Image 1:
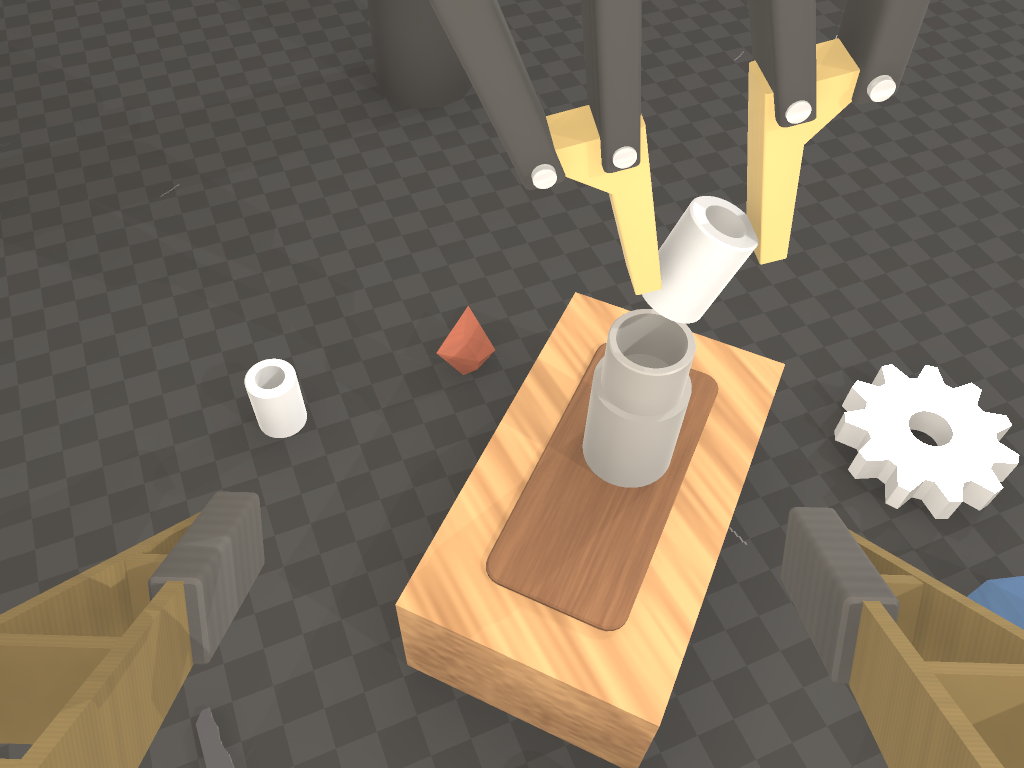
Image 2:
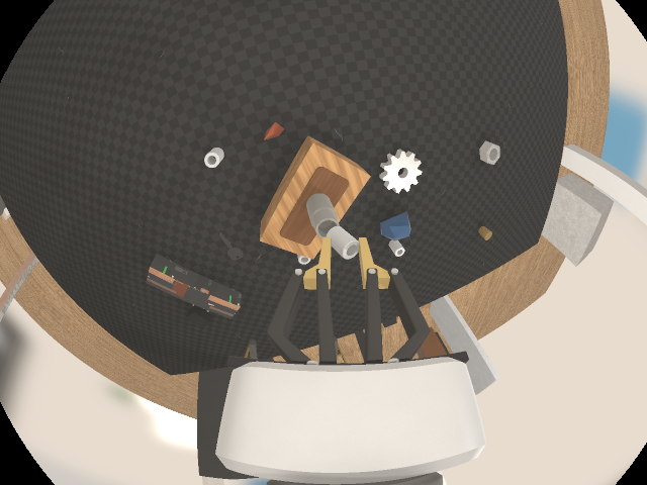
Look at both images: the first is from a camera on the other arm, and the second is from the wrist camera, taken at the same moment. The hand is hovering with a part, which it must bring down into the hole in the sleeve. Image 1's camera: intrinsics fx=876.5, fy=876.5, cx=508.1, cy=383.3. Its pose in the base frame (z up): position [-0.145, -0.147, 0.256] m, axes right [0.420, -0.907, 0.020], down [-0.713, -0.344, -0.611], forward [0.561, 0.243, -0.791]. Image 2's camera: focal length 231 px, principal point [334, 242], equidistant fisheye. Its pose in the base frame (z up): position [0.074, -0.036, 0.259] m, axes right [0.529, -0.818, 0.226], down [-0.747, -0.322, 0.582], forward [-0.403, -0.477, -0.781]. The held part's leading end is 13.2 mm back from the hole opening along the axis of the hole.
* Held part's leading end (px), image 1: [671, 295]
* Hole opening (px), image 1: [652, 340]
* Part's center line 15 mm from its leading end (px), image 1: [704, 250]
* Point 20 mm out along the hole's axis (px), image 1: [665, 282]
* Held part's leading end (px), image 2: [334, 235]
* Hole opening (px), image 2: [327, 229]
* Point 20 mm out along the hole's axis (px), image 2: [332, 242]
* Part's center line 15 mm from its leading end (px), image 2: [345, 244]
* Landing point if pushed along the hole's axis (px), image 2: [331, 226]
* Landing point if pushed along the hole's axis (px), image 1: [662, 333]

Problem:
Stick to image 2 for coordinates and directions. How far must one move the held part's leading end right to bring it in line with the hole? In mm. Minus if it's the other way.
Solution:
-4

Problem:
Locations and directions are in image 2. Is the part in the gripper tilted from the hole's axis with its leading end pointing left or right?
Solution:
Left

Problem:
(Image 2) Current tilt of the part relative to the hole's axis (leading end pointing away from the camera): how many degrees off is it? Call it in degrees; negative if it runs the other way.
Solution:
-6

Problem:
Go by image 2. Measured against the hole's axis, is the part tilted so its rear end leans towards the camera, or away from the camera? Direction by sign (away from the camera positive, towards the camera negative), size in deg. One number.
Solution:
6

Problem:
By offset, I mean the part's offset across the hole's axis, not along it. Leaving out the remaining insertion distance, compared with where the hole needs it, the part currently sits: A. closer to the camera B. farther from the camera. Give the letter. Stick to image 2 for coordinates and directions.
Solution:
A

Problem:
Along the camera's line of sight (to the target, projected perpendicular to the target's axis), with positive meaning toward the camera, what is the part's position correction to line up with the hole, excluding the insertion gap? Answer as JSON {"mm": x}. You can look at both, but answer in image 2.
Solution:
{"mm": -1}

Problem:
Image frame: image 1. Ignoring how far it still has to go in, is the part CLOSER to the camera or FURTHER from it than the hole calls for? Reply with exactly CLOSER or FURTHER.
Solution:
FURTHER

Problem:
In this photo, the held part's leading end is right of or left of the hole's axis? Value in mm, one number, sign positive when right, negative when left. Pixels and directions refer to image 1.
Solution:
2
